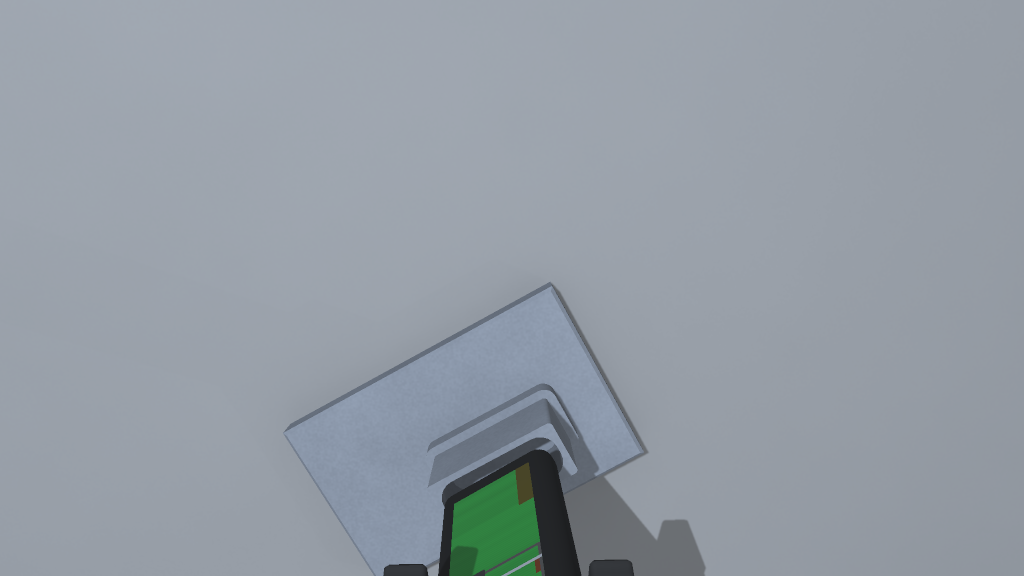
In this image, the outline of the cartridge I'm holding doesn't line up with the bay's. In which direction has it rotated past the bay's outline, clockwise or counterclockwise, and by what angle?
Counterclockwise, 2°.
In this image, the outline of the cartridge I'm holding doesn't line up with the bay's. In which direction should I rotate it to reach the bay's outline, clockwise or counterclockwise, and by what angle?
Clockwise, 2°.
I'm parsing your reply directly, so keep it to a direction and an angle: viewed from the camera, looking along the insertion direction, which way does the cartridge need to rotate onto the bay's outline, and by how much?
clockwise 2°
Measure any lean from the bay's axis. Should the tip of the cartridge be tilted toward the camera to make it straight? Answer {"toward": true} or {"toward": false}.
{"toward": false}
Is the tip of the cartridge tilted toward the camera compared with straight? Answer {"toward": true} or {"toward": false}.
{"toward": true}
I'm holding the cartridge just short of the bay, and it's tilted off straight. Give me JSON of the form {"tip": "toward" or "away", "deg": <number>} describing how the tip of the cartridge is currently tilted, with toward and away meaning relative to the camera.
{"tip": "toward", "deg": 3}
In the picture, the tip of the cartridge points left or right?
left
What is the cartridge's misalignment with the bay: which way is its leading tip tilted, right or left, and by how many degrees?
Left, 2 degrees
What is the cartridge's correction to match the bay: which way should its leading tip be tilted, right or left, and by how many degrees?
Right, 2 degrees
